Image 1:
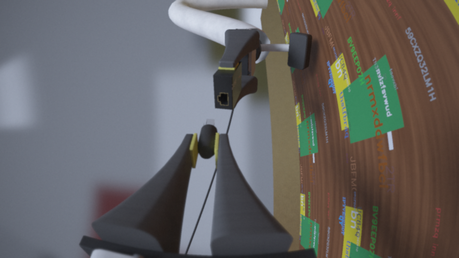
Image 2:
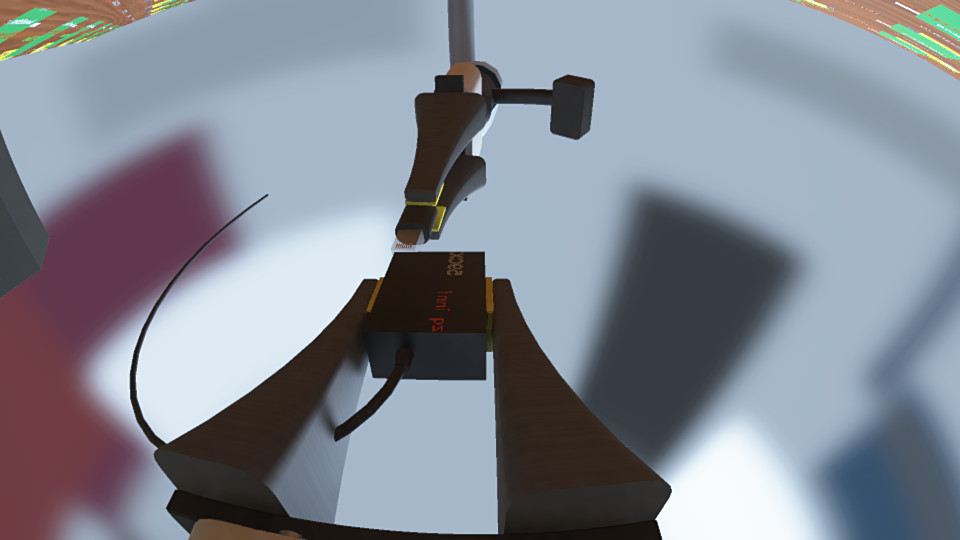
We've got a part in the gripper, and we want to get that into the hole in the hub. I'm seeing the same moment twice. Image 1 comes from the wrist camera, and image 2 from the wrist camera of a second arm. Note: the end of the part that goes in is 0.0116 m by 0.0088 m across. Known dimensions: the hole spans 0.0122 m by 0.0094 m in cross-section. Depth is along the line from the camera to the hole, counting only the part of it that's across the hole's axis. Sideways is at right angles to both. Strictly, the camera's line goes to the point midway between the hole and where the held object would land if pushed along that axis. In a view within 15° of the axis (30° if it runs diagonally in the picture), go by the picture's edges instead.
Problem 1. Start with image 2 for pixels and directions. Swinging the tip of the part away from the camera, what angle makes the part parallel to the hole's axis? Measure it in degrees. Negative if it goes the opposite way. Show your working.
Tip at [404, 254]
30 mm back along its center line: [418, 217]
If it were straight, that would be at [413, 228]
The difference has a component of 13.5 px towards the camera
At about 1.8 px/mm, that's 13.5 / 1.8 = 7.5 mm
Its tail end leans asin(7.5 / 30) = 14° that way, so its tip points away from the camera
=> -14
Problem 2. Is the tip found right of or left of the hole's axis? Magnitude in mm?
left, 10.0 mm
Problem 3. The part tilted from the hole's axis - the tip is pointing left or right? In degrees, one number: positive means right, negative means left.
-2
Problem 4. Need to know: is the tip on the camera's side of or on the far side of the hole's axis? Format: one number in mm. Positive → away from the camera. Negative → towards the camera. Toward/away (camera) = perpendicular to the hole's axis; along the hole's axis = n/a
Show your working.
Image 2: tip at [404, 254], hole at [424, 269]
Image 1: tip at [210, 124], hole at [224, 99]
Let g be the gap along the axis, d the offset away from image 2's camera, and s the offset to the right in image 2
s ≈ -10.0 mm
In image 2 it looks 4.4 mm out along the axis: 0.49 g - 0.87 d - 0.06 s = 4.4
In image 1 it looks 25.2 mm out along the axis: 0.5 g + 0.63 d - 0.6 s = 25.2
Solving: g = 25.7 mm, d = 10.1 mm
=> 10.1
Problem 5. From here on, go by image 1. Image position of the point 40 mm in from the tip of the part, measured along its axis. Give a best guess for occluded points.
[206, 151]
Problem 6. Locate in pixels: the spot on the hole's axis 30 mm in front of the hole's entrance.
[215, 115]
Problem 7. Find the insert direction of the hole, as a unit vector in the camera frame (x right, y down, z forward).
[0.22, -0.56, 0.80]
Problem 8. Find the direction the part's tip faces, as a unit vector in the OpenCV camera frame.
[-0.01, -0.48, 0.88]
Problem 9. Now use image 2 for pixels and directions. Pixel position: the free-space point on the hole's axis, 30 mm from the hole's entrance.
[432, 237]
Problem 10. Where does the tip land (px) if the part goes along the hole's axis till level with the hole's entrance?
[393, 283]
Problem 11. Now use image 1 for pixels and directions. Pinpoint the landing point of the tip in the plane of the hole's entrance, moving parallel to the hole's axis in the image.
[218, 110]
